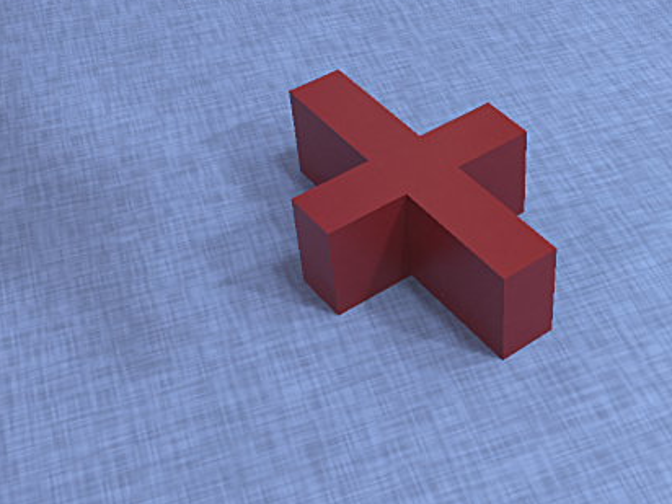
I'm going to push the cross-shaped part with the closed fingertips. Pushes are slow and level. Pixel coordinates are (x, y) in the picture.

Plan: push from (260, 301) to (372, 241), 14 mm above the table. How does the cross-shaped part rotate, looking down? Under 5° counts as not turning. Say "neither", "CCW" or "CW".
neither
